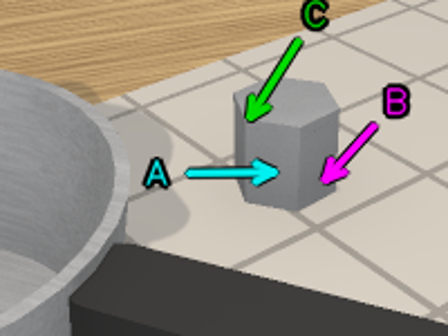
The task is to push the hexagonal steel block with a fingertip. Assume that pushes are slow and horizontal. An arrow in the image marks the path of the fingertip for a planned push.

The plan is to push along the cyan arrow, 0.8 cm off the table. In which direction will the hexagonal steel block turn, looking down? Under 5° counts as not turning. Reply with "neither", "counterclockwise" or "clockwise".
counterclockwise
